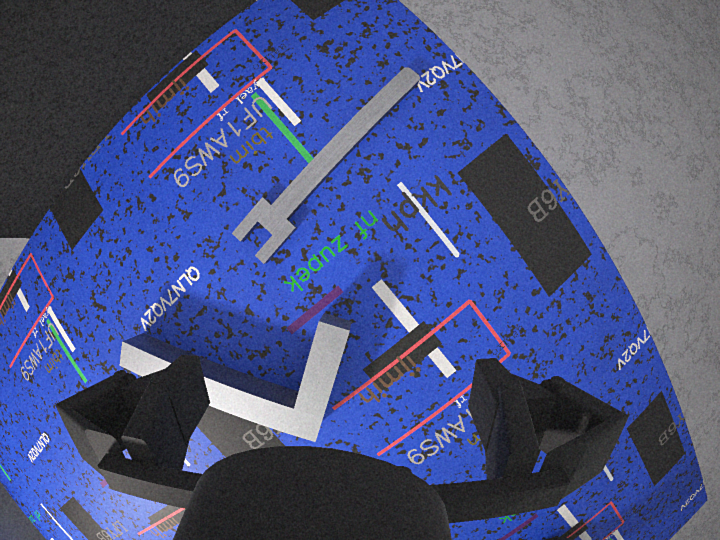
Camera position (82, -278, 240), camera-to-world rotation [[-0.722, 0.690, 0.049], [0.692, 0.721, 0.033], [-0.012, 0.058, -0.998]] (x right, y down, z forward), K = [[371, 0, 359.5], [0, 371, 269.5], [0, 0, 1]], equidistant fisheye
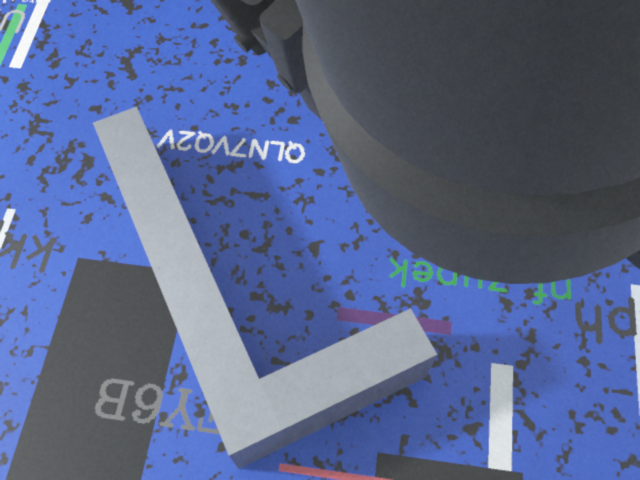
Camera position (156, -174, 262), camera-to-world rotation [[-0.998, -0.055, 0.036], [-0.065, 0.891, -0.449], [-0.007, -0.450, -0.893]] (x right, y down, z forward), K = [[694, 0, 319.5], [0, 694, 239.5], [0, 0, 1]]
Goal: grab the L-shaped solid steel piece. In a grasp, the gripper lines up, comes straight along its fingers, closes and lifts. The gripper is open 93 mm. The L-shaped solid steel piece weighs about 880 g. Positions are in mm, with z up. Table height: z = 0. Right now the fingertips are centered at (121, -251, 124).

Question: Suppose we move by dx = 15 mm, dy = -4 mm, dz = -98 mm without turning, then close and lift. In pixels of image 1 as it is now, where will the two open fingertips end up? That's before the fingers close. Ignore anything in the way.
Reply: (250, 337) and (403, 338)

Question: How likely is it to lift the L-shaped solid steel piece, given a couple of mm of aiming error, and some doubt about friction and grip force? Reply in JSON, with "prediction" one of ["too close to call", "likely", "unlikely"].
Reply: {"prediction": "unlikely"}
